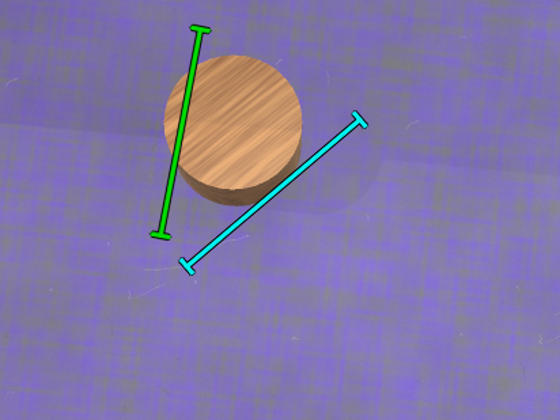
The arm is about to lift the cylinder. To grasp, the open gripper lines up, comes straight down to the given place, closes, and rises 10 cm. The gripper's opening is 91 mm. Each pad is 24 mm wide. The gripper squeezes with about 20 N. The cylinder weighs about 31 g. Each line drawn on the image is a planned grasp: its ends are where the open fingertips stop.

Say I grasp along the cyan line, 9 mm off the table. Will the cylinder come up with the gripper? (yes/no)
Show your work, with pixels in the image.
Open fingertips: (186, 266) and (359, 119)
Way in: clear.
The fingers overlap it by 15 mm from their tips.
They meet a corner or a slope.
That's too steep for friction to hold.
Answer: no
